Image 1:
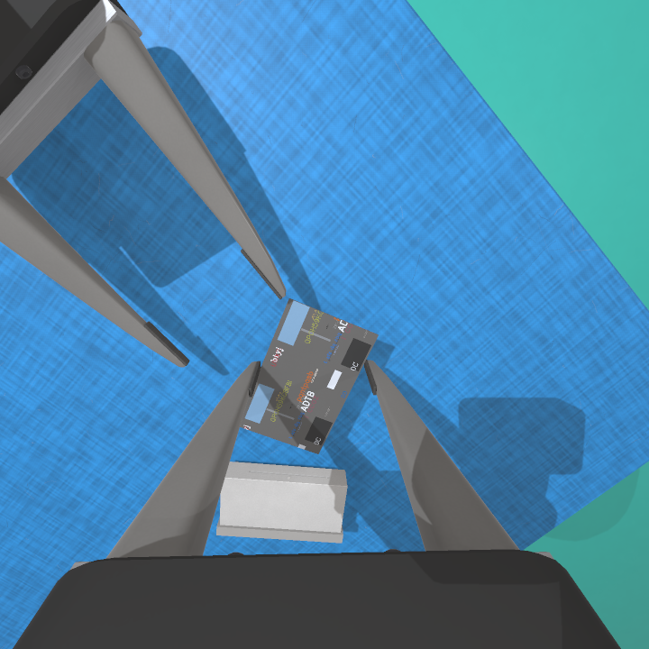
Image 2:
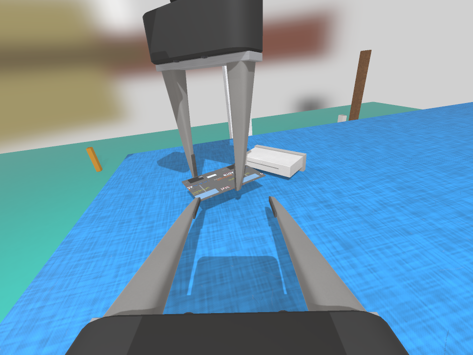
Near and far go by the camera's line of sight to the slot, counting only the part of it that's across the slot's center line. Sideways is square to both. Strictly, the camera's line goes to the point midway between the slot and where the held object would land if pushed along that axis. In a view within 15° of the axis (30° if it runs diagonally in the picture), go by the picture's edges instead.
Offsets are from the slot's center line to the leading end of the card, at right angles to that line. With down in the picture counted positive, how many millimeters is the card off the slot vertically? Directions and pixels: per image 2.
-3.1 mm

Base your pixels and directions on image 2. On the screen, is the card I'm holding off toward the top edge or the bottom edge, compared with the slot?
top

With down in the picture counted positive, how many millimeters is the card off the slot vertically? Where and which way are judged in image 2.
-3.1 mm

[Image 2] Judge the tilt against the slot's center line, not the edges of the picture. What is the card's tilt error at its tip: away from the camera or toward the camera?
The tip is off by 13° toward the camera.

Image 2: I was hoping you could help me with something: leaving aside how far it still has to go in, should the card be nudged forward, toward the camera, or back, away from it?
back

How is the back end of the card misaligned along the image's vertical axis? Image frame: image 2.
Tilted up

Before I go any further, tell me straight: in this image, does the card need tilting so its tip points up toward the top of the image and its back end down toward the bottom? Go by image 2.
Yes
